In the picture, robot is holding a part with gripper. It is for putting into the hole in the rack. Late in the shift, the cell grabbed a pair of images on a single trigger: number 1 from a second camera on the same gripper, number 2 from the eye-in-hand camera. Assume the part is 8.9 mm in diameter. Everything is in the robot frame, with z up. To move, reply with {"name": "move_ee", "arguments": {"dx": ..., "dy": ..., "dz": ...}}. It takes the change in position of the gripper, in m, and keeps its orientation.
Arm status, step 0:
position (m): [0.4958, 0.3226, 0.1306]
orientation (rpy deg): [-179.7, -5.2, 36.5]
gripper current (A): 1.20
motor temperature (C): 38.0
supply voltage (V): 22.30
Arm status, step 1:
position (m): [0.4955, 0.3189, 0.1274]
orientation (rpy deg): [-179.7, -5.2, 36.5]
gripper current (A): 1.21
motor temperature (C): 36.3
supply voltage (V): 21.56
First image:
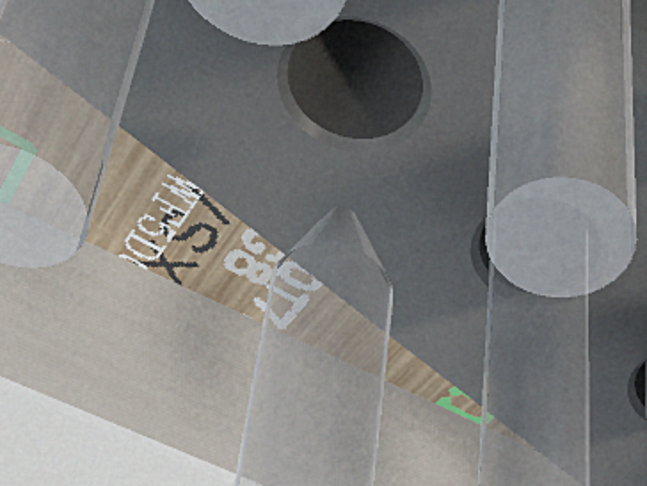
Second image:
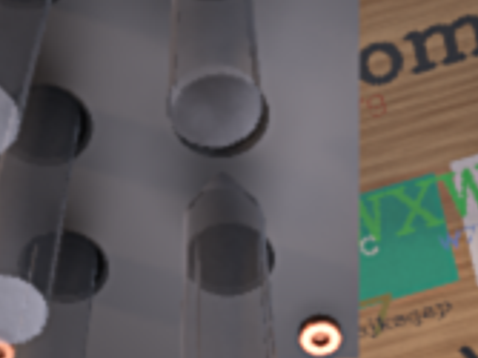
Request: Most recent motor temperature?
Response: 36.3 C

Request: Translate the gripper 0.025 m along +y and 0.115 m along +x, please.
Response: {"name": "move_ee", "arguments": {"dx": 0.1150, "dy": 0.0250, "dz": 0.0000}}
